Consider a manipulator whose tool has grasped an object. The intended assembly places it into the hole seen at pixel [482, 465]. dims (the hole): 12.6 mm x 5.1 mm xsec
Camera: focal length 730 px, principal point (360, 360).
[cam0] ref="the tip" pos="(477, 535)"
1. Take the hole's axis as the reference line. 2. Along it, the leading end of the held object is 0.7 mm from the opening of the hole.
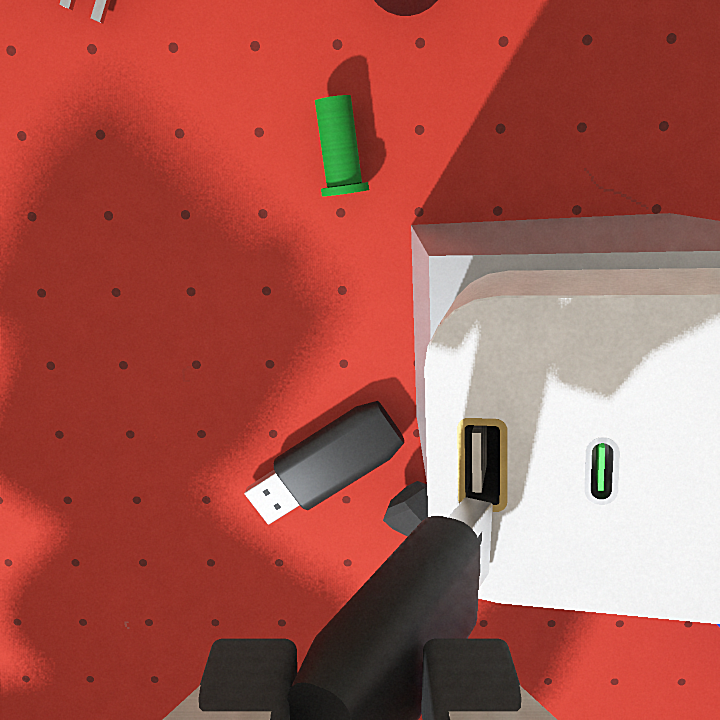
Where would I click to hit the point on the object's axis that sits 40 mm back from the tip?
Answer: (352, 702)
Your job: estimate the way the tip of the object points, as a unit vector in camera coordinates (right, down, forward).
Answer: [0.47, -0.24, 0.85]
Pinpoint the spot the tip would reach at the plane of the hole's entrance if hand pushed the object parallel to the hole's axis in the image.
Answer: (477, 533)
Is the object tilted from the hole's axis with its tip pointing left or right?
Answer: Right
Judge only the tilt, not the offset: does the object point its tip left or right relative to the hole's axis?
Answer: Right
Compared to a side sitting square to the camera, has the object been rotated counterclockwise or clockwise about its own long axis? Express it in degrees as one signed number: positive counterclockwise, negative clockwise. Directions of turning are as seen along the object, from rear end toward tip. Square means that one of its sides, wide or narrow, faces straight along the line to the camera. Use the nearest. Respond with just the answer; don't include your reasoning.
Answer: 29
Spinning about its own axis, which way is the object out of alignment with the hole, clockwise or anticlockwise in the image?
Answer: It's out clockwise.
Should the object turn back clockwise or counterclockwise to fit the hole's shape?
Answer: counterclockwise
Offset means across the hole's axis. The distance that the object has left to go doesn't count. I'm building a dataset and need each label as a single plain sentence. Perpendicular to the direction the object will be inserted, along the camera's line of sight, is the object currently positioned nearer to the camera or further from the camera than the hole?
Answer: It is positioned further from the camera.
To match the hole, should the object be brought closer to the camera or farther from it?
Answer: Closer
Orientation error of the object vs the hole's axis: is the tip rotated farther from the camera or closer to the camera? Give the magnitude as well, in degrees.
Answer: Closer, 2°
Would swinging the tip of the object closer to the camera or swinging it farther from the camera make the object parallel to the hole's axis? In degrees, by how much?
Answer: Farther, 2°
